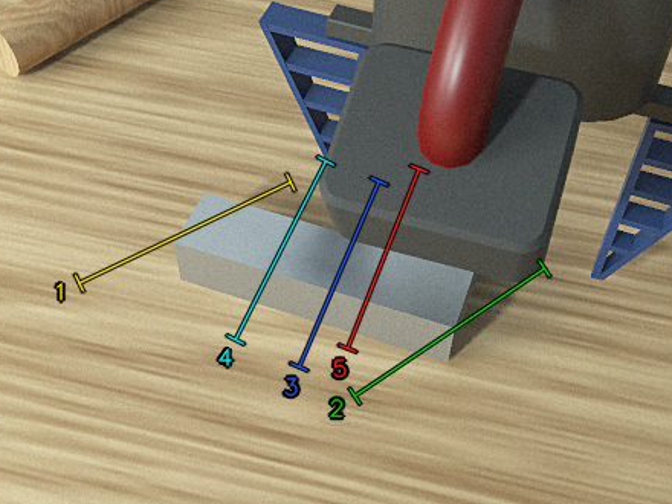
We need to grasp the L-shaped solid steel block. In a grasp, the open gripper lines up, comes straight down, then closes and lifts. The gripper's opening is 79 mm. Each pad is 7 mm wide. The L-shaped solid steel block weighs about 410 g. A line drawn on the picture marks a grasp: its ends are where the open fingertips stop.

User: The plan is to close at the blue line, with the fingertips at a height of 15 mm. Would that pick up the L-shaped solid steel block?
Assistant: Yes
